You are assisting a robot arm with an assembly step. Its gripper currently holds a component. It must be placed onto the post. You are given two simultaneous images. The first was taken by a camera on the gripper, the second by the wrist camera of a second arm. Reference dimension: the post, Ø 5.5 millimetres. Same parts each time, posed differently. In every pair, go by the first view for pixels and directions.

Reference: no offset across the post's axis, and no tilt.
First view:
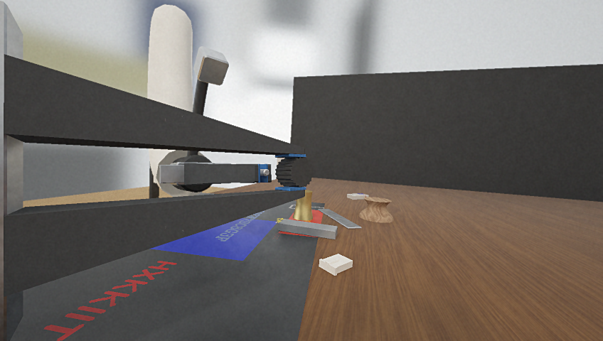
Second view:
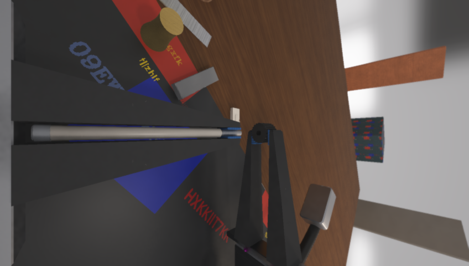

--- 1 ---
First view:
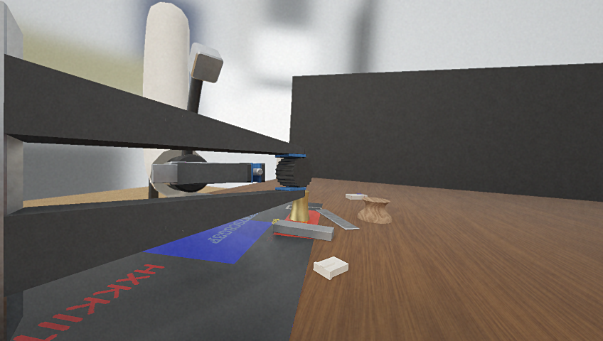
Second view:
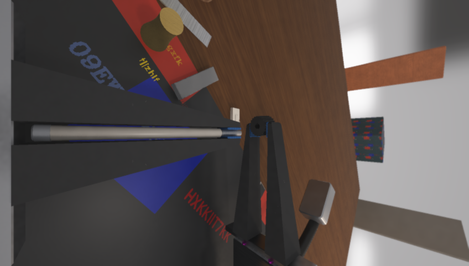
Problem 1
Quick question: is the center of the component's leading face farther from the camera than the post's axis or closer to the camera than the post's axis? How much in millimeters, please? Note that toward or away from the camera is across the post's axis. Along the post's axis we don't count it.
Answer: farther, 7 mm
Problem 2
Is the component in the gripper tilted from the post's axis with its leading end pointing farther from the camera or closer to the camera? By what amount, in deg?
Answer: closer, 5°
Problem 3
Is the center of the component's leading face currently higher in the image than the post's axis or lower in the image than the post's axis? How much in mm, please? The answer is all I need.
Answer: 0 mm
